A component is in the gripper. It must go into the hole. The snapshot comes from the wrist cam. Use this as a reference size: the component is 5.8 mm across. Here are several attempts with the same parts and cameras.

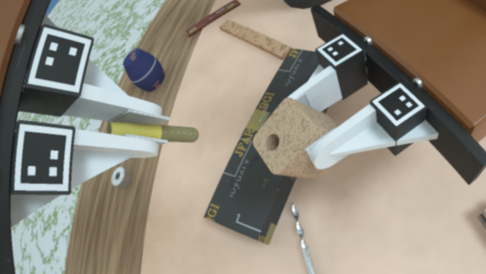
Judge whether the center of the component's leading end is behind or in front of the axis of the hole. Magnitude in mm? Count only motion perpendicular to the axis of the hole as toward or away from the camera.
Behind, 14.7 mm

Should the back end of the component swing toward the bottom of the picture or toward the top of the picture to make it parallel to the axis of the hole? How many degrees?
Up, 5°
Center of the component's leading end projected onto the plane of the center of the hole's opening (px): (247, 145)
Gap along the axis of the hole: 28.1 mm

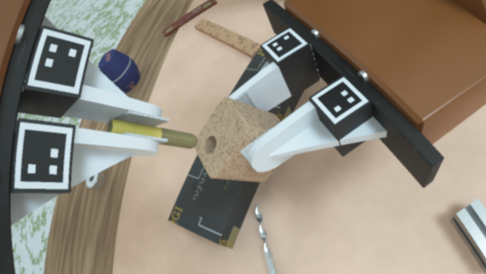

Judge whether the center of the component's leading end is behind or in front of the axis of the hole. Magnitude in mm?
0.0 mm

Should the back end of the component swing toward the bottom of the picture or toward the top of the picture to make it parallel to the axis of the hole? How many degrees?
0°
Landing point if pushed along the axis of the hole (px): (210, 144)
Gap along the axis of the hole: 7.6 mm

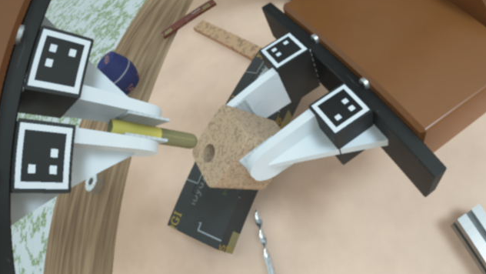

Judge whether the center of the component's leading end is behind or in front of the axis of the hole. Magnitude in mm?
Behind, 1.7 mm

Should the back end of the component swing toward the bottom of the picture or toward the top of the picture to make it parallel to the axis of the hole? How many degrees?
0°
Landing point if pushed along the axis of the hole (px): (207, 144)
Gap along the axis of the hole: 6.2 mm

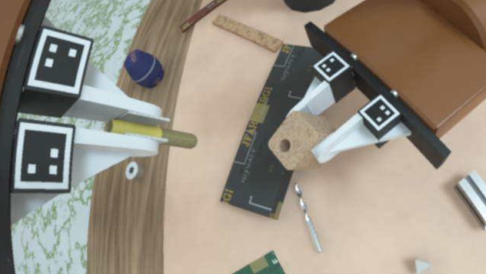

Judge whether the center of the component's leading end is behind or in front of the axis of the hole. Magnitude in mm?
In front, 2.2 mm

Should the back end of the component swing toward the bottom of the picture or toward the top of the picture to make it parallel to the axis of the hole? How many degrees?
Down, 7°
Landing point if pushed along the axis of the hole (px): (288, 145)
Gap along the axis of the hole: 62.3 mm

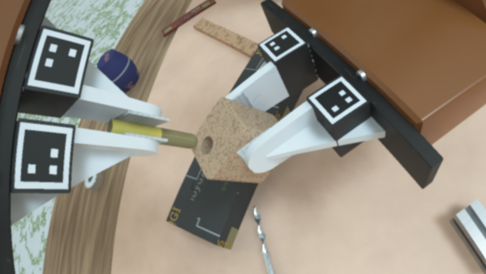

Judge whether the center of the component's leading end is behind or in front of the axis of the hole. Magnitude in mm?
0.0 mm

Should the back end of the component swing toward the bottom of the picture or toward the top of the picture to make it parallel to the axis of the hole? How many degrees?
0°
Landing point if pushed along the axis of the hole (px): (207, 144)
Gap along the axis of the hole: 5.8 mm

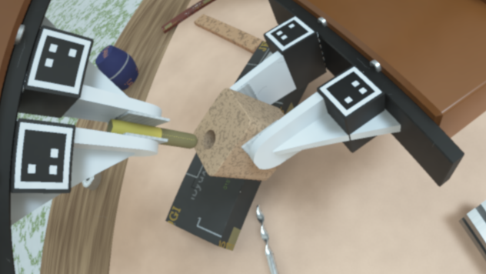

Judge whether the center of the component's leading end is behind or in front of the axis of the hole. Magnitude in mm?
Behind, 7.2 mm

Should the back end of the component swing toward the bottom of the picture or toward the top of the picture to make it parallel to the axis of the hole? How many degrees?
0°
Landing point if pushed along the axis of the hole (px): (197, 142)
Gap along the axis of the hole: 0.8 mm

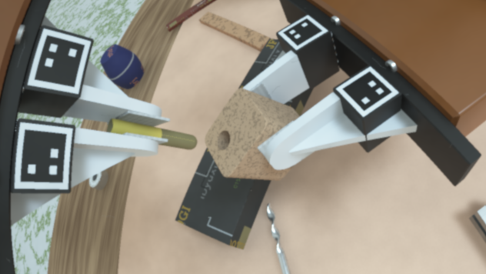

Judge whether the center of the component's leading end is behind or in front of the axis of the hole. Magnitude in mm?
Behind, 12.2 mm

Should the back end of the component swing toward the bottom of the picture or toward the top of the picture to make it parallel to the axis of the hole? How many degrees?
Down, 2°
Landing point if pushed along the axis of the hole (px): (203, 144)
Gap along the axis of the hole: 3.9 mm

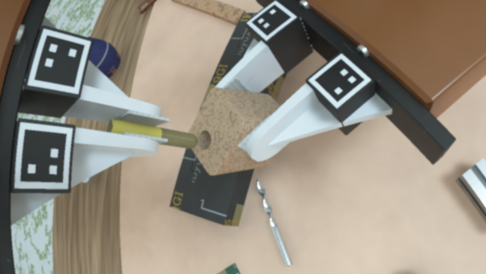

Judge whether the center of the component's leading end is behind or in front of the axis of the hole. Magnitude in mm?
Behind, 4.8 mm

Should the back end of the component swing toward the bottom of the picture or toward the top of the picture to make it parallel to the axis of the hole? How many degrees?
Down, 11°
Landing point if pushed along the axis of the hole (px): (197, 142)
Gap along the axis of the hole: 0.7 mm
